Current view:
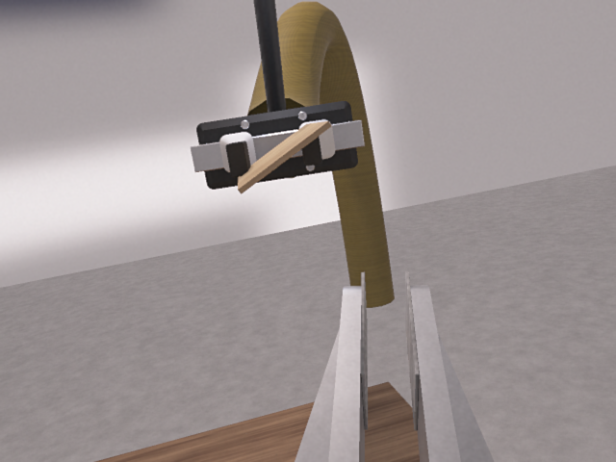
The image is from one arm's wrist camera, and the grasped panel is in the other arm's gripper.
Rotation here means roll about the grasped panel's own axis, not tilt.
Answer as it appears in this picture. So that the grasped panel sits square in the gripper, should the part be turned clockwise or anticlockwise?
Clockwise

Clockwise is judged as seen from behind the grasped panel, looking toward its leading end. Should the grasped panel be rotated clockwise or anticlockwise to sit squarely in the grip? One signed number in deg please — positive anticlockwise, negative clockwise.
28

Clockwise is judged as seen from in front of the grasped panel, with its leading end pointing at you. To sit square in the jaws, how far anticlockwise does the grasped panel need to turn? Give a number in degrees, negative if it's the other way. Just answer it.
-28

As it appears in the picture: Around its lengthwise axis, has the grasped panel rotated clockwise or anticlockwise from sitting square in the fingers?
Anticlockwise
